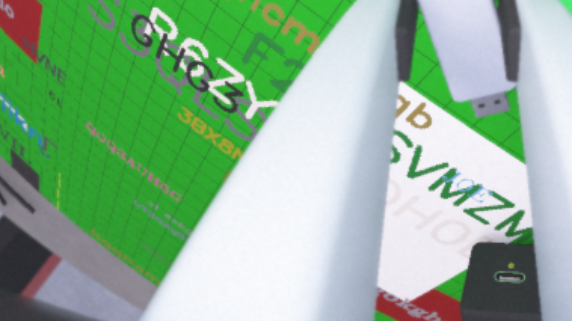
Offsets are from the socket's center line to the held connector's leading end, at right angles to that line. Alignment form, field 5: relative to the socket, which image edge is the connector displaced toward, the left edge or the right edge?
Left edge
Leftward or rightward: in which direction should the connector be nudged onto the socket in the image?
Rightward
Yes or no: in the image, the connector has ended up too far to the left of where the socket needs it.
Yes
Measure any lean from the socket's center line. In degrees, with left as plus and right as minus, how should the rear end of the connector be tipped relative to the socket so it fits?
-11°
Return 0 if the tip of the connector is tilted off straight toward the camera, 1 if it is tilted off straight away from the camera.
0
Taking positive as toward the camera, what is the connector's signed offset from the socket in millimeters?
+3.7 mm
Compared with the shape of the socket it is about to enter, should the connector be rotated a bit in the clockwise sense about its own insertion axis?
Yes
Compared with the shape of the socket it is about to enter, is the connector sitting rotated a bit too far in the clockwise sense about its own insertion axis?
No
